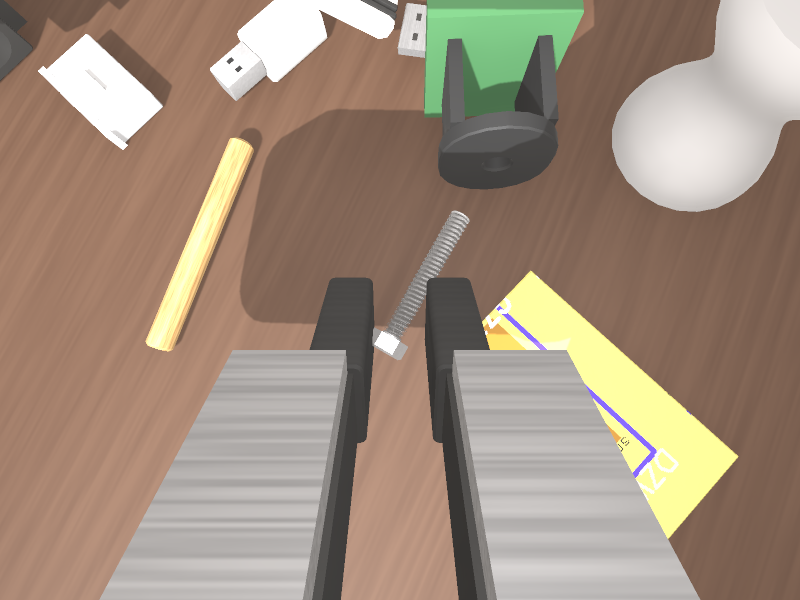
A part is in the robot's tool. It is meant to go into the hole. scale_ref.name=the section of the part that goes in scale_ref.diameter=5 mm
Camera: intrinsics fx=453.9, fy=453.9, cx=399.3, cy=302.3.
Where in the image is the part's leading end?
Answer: (460, 215)
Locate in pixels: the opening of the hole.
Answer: (497, 164)
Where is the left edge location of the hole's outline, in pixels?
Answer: (483, 165)
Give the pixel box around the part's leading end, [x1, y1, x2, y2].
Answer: [451, 210, 469, 221]
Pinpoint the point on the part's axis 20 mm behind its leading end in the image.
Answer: (419, 288)
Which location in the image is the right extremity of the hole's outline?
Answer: (511, 163)
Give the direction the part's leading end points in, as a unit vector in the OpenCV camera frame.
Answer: [0.50, -0.86, 0.10]
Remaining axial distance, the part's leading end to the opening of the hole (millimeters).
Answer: 11.7 mm
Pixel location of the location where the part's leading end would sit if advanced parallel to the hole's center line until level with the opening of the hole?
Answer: (459, 169)
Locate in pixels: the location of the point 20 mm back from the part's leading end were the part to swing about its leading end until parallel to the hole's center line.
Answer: (463, 299)
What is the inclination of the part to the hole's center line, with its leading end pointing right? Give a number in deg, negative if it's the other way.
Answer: 30
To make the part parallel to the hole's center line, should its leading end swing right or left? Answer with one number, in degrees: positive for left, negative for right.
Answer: 30
